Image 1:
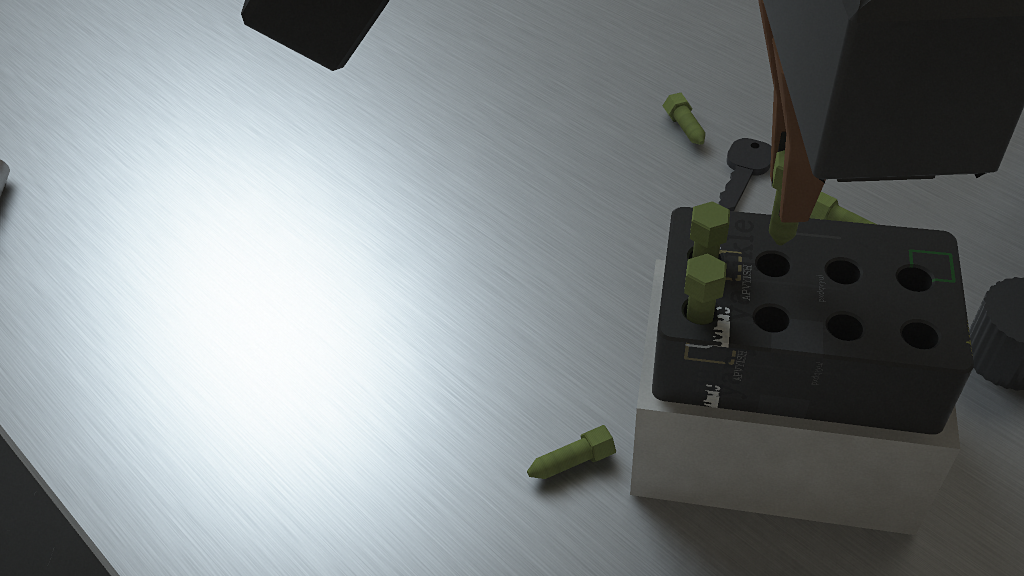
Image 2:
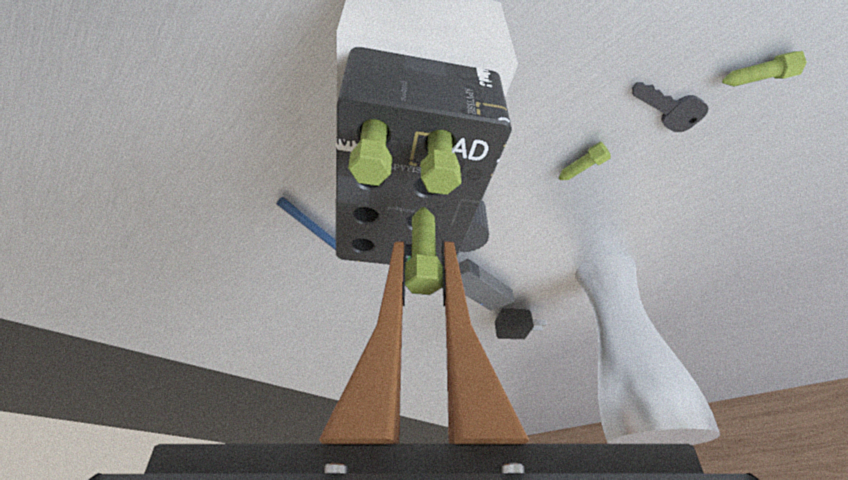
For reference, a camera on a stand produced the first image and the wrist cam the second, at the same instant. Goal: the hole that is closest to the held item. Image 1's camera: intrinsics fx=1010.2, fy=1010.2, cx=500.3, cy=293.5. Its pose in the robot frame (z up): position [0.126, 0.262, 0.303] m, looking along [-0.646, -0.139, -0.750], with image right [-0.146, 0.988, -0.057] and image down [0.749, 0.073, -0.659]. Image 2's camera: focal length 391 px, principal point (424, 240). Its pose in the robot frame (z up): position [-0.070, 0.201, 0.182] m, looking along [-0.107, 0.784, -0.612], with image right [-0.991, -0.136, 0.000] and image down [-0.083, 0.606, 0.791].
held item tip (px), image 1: (780, 242)
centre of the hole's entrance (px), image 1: (773, 263)
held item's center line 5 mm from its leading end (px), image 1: (782, 230)
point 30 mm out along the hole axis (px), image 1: (789, 188)
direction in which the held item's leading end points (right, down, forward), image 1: [0.06, 0.66, 0.74]
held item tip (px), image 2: (423, 209)
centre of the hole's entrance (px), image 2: (428, 187)
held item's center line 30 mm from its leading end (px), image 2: (423, 284)
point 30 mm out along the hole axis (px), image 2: (428, 255)
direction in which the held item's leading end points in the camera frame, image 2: [-0.01, -0.79, 0.61]
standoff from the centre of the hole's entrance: 11 mm
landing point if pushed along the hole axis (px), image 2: (423, 187)
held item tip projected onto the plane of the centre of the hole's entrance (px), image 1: (774, 267)
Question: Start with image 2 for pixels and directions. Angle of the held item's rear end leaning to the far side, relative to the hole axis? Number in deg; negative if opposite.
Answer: 0
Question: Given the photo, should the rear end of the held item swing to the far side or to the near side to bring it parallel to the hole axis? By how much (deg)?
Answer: 0 deg
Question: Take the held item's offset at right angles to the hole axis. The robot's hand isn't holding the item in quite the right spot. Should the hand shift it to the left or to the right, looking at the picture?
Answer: It should shift it to the right.
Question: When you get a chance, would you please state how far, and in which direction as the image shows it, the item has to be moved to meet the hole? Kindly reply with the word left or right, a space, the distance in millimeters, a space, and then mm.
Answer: right 2 mm
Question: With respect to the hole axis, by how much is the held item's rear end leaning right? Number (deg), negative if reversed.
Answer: 0
